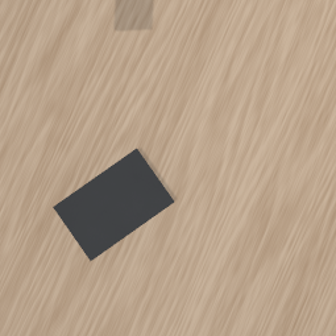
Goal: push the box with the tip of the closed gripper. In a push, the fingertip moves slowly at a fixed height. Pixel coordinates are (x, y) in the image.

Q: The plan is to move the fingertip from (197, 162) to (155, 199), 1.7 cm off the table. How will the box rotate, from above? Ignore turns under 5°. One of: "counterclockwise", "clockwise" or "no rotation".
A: clockwise
